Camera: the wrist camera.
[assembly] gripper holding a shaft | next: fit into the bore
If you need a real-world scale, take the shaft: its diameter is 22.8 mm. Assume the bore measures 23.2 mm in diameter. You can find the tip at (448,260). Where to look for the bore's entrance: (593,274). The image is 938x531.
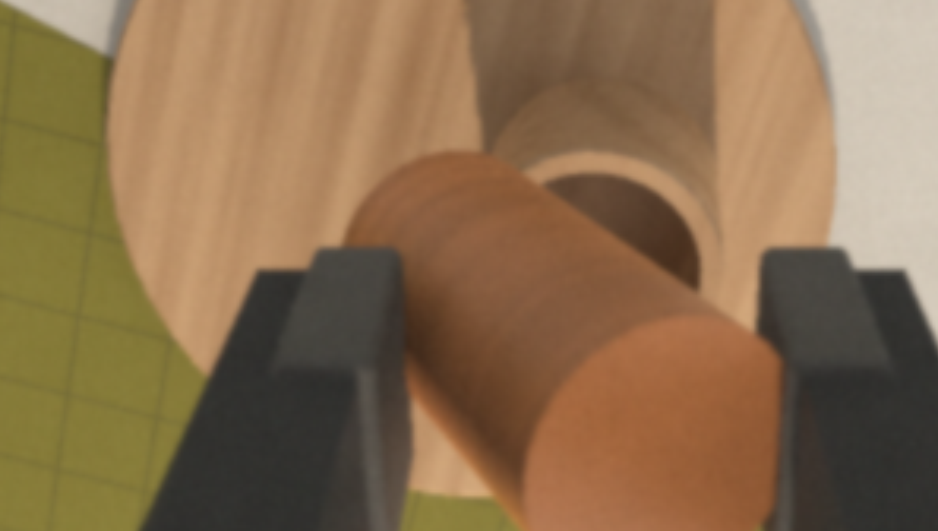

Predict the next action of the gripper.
Swing the shaft's rear end 27 degrees left and 9 degrees away from the camera, pivoting on its tip. Move the shaft 14.9 mm right and 2.5 mm away from the camera. Then slide it straight in.
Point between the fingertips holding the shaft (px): (581,356)
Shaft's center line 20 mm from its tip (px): (527,333)
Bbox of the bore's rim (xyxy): [486, 172, 701, 369]
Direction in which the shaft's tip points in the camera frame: [-0.42, -0.35, 0.84]
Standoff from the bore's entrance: 10.0 mm
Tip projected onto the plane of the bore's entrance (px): (461,223)
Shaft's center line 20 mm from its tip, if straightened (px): (418,352)
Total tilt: 28 degrees
